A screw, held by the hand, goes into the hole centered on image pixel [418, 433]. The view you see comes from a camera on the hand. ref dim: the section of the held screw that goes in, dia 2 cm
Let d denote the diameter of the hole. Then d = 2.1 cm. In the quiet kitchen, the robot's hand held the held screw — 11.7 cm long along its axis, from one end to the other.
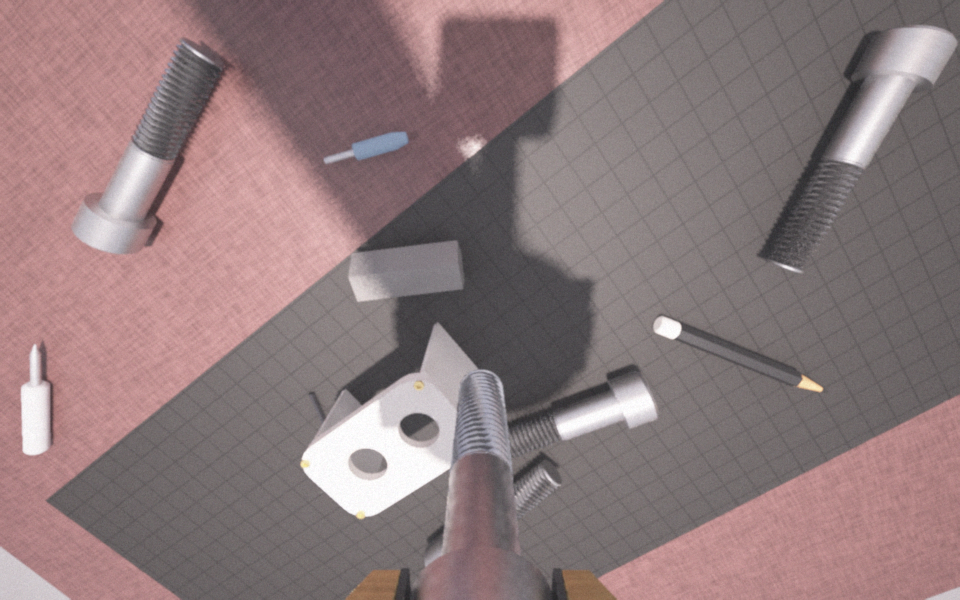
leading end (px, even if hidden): [481, 388]
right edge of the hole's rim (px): [439, 436]
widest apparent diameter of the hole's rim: 42 px
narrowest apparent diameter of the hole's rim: 35 px
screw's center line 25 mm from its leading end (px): [481, 419]
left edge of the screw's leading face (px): [461, 385]
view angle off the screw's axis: 28°
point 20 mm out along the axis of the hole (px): [411, 461]
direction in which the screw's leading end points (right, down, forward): [0.00, -0.26, 0.97]
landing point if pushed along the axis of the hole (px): [481, 376]
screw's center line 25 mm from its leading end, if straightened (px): [480, 423]
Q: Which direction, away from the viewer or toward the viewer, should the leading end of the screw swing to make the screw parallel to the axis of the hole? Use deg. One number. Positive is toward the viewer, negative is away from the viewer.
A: 4
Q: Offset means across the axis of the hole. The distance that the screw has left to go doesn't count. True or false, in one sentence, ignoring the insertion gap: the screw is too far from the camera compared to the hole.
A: False, it is not too far from the camera.
